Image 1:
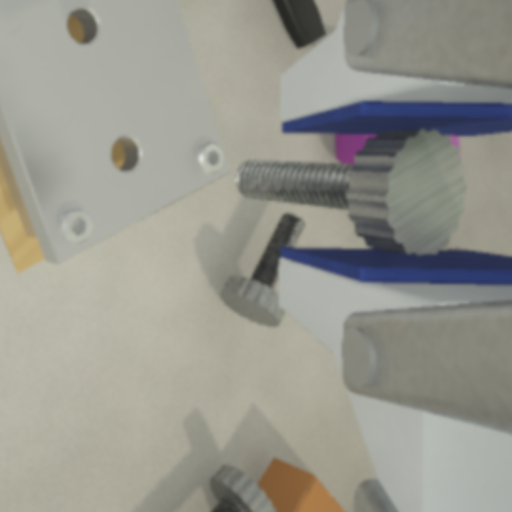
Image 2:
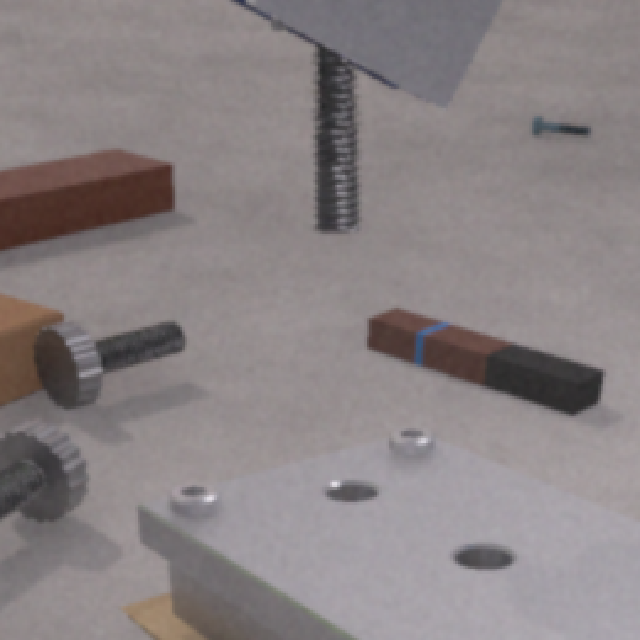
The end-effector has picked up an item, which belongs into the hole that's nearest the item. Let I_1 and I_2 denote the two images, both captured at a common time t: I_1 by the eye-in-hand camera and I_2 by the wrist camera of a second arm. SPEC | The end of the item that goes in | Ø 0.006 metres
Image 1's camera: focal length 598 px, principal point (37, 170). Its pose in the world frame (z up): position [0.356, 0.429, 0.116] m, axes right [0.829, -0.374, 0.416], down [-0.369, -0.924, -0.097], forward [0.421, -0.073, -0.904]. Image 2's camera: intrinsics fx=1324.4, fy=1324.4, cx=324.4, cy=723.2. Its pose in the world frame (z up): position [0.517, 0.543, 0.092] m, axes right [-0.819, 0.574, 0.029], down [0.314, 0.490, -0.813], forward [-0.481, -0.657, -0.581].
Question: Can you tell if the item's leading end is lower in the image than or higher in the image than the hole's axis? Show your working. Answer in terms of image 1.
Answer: Tip at (249, 178), hole at (126, 154)
Gap along the axis ≈ 31.5 mm
Pushed straight in, it lands at (127, 179)
Its miss has a component of 25.2 px toward the bottom of the picture
Scale that way ≈ 5.07 px/mm
Offset = 25.2 / 5.07 = 5.0 mm
So: Lower
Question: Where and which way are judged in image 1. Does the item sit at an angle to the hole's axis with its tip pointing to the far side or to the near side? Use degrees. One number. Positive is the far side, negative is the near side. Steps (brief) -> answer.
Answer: If it were straight, the item would be seen about 46° from end-on
It's seen about 45° from end-on
Its back end leans 46 - 45 = 1° to the near side, so its tip points to the far side
So: 1
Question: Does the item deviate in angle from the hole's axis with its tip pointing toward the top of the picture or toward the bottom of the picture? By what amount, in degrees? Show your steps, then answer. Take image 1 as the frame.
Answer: Tip at (249, 178)
20 mm back along its center line: (374, 189)
If it were straight, that would be at (376, 178)
The difference has a component of 10.4 px toward the bottom of the picture
At about 8.31 px/mm, that's 10.4 / 8.31 = 1.3 mm
Its back end leans asin(1.3 / 20) = 4° that way, so its tip points toward the top of the picture
So: Up, 4°
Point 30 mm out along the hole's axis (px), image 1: (241, 146)
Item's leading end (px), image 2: (337, 230)
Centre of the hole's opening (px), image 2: (351, 490)
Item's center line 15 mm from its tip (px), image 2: (335, 93)
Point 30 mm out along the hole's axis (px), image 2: (348, 251)
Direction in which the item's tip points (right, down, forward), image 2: [0.02, 0.89, 0.46]
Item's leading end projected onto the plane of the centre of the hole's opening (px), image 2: (341, 477)
